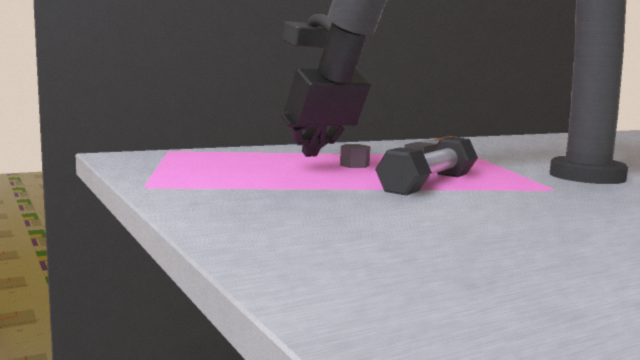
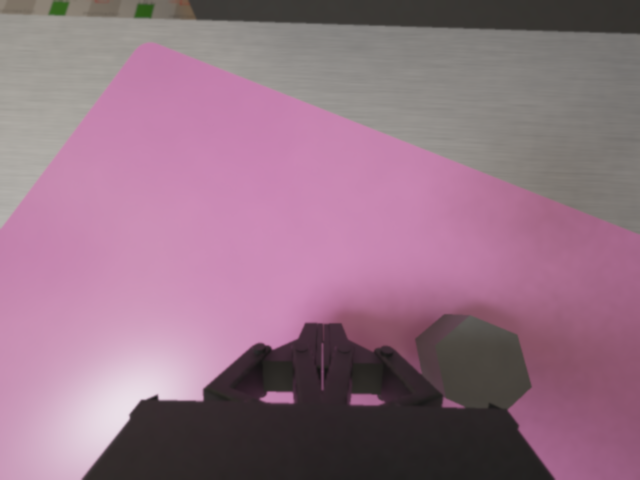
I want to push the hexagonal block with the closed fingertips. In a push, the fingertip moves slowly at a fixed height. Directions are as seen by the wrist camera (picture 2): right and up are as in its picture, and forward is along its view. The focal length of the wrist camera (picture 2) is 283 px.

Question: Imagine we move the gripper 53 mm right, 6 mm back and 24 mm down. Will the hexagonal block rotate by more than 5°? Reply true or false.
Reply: true

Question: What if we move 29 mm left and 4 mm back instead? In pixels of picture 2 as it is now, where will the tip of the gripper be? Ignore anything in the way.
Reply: (255, 339)

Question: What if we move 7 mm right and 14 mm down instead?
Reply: (339, 367)
